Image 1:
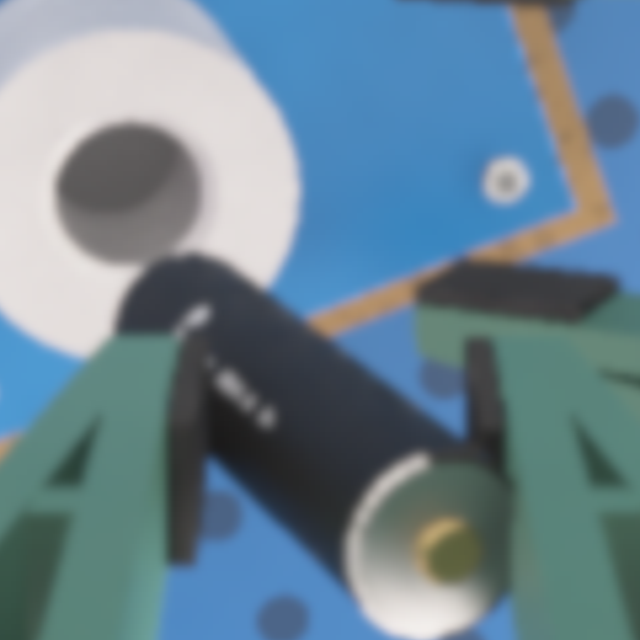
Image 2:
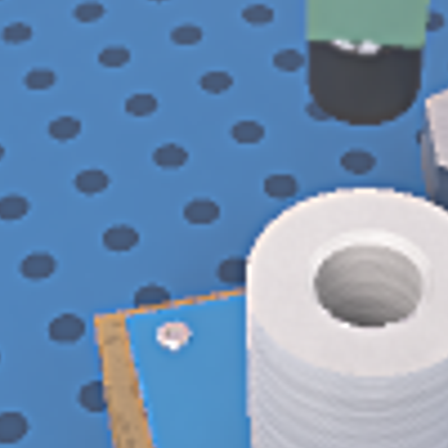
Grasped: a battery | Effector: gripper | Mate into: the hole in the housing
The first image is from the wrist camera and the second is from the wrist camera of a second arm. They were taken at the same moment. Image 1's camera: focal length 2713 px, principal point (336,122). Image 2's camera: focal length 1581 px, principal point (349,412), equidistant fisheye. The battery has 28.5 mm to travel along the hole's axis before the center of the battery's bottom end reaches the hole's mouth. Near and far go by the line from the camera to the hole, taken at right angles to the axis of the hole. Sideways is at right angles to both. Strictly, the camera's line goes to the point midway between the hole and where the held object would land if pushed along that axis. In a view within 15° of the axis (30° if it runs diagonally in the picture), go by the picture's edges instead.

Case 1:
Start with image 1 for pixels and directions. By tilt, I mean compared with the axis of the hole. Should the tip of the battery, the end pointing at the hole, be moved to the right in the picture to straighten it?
Yes
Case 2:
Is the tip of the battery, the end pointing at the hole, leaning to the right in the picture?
No
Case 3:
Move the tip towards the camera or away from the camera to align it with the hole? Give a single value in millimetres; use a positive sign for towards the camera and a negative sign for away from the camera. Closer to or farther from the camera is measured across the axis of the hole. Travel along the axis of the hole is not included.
+2
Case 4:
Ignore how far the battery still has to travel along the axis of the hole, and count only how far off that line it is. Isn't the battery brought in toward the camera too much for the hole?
No
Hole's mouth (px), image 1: (129,198)
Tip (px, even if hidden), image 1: (184,324)
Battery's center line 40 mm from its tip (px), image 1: (413,522)
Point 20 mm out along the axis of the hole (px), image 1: (158,267)
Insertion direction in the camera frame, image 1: [-0.17, -0.22, 0.96]
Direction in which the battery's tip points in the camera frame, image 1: [-0.36, -0.20, 0.91]
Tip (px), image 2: (364,82)
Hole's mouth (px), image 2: (369,277)
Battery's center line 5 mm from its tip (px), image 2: (365,49)
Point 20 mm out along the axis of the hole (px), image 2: (378,143)
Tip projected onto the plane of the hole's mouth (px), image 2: (353,282)
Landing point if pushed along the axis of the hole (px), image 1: (140,218)
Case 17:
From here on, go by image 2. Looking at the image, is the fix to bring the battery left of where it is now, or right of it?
The fix is to bring it right.
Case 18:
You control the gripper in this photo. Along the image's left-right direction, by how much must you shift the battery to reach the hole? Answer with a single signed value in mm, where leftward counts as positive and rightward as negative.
-2 mm
